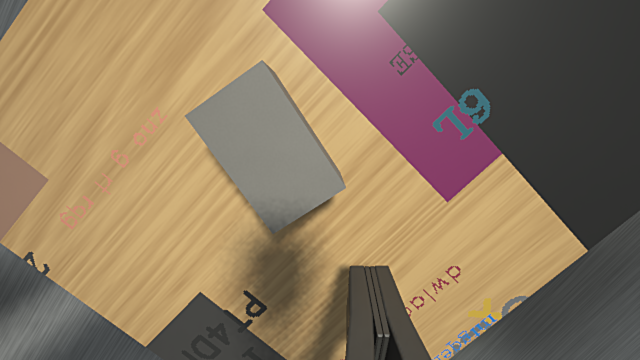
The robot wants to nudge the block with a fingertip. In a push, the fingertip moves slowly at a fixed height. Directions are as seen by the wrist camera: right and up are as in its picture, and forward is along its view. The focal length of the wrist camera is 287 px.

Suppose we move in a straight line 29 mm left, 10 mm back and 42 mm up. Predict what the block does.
It slides along with almost no turn.

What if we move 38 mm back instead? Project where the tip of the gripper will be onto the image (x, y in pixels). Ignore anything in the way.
(389, 339)
